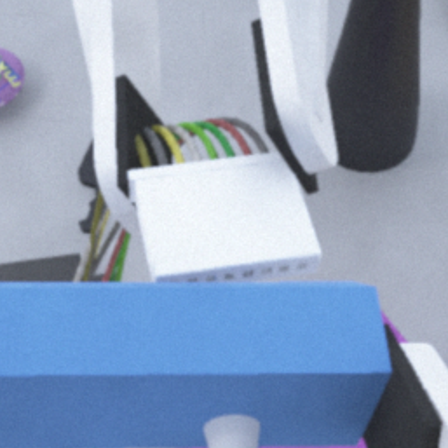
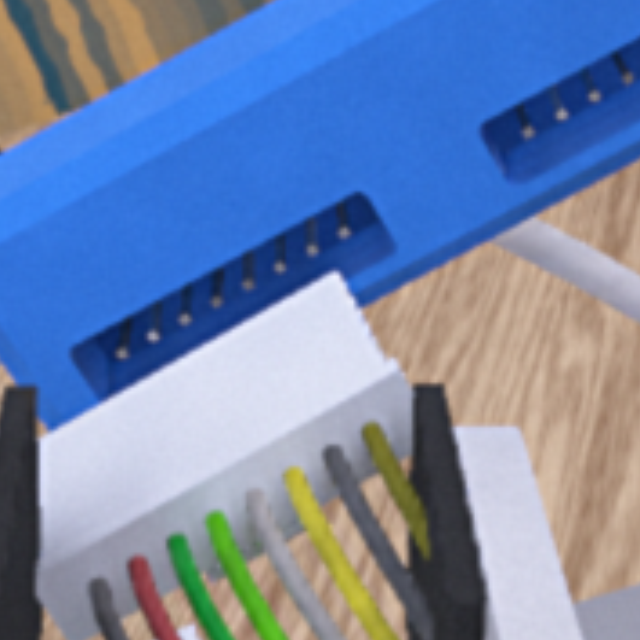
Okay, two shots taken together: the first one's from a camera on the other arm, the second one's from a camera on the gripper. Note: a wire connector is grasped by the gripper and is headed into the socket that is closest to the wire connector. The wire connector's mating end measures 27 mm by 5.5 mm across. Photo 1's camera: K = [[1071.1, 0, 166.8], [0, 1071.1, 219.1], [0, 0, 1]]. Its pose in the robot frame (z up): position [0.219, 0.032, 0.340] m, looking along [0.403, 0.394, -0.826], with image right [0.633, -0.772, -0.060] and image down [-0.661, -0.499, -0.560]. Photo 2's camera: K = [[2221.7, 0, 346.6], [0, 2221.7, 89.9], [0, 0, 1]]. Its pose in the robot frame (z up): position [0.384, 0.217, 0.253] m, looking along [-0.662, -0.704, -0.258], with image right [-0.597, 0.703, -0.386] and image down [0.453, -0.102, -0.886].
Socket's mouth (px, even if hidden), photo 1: (223, 331)
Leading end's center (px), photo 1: (238, 275)
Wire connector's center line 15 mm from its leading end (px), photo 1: (218, 202)
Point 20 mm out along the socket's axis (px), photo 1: (215, 225)
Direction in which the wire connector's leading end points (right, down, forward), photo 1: [0.18, 0.78, -0.60]
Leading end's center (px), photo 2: (199, 385)
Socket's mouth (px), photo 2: (232, 301)
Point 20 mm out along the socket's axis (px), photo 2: (228, 409)
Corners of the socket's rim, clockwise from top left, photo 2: (64, 350), (362, 187), (400, 251), (105, 410)
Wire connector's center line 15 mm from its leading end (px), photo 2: (222, 466)
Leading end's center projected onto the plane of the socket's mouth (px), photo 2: (202, 328)
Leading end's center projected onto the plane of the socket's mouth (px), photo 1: (244, 334)

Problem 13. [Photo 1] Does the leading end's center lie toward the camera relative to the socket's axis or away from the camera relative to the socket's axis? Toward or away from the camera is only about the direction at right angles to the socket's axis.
Away

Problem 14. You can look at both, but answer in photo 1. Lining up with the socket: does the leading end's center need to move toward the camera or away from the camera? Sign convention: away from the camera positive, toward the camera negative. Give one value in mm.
-1.3

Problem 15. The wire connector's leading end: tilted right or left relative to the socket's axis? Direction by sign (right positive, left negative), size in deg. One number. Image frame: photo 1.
8

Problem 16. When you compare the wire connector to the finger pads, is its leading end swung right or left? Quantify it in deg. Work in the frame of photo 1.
Right, 7°

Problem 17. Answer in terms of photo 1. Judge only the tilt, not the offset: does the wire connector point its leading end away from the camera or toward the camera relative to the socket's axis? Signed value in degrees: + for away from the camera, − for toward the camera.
0

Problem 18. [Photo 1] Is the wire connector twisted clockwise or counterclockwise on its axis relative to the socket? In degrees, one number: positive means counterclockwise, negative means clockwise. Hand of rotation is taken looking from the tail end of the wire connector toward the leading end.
-2

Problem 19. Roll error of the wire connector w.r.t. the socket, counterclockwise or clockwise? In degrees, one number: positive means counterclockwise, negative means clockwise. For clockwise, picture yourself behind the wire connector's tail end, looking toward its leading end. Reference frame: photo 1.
-2

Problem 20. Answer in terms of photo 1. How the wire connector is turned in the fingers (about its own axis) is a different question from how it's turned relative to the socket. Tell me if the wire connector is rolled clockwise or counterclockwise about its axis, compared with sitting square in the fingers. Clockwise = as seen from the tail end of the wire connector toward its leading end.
Counterclockwise
